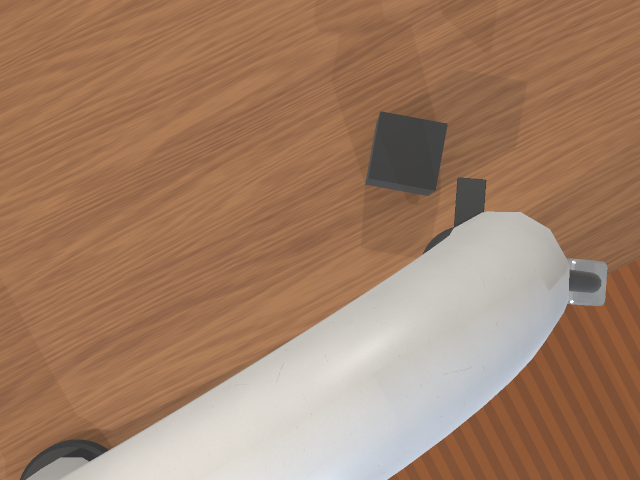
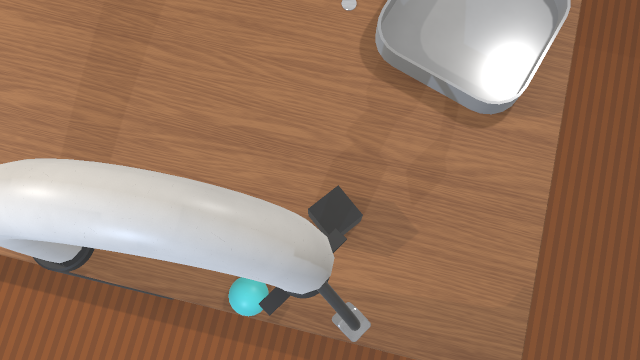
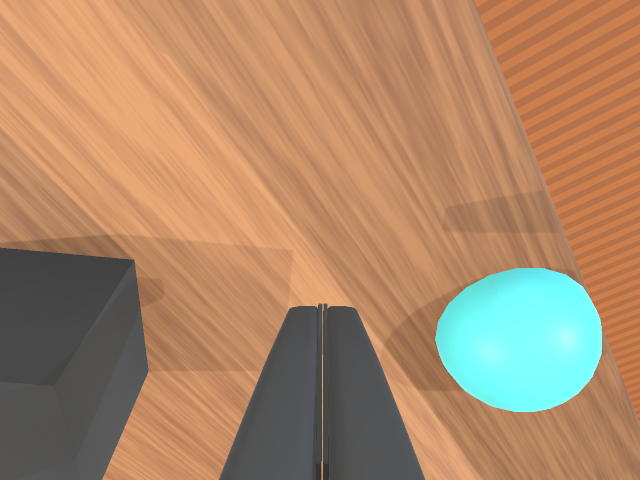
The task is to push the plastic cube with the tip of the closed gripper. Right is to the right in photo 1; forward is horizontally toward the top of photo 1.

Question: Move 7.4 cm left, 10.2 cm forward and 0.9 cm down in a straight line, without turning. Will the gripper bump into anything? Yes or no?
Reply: Yes
